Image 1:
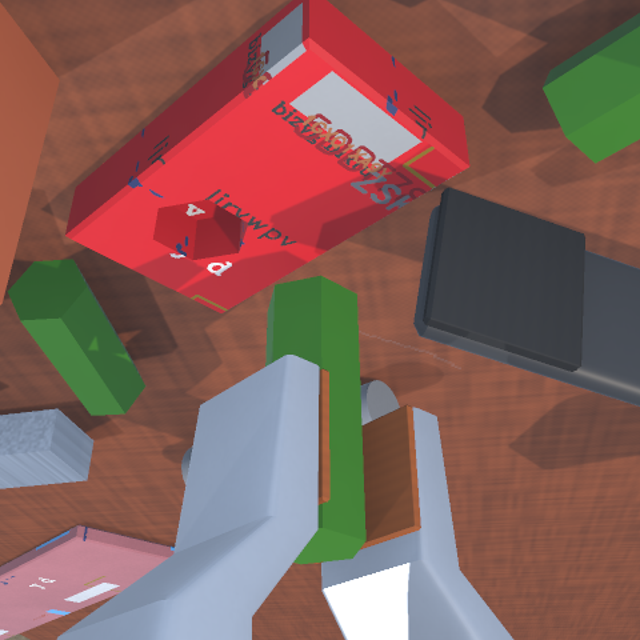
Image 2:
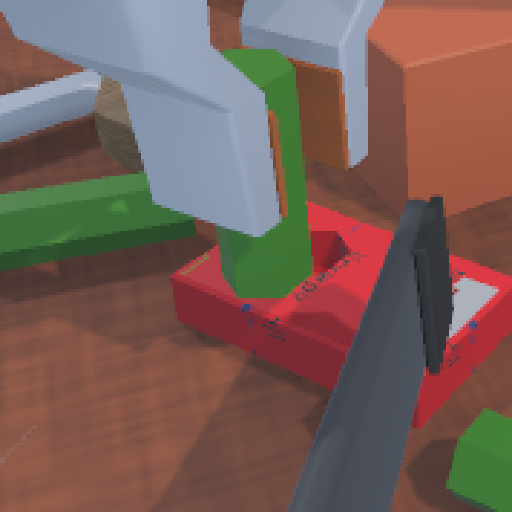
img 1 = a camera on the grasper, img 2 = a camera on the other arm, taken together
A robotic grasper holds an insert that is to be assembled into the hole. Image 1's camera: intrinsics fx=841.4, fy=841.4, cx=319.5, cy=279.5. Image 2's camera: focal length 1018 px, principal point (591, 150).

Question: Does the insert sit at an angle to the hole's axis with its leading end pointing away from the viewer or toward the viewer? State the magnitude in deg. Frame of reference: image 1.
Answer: 1° away

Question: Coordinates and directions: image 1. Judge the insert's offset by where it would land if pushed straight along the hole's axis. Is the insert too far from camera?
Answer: Yes

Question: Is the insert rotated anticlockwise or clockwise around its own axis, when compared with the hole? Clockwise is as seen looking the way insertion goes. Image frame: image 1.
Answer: Anticlockwise

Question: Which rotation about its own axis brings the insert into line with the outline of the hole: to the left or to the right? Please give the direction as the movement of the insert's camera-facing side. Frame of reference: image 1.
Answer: Right
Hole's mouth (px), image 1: (200, 231)
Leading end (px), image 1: (311, 302)
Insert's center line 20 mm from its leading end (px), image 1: (311, 422)
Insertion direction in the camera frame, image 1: [0.00, -0.82, 0.57]
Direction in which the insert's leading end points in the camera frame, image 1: [0.00, -0.81, 0.58]
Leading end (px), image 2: (267, 274)
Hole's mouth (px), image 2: (309, 251)
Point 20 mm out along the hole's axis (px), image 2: (299, 156)
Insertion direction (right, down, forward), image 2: [-0.05, 0.87, 0.49]
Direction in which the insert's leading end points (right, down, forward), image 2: [-0.06, 0.87, 0.49]
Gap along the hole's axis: 8.2 mm
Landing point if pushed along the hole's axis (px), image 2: (273, 313)
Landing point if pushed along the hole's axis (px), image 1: (312, 259)

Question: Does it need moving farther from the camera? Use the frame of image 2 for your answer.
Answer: Yes.

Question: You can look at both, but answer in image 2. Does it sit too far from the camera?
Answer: No.
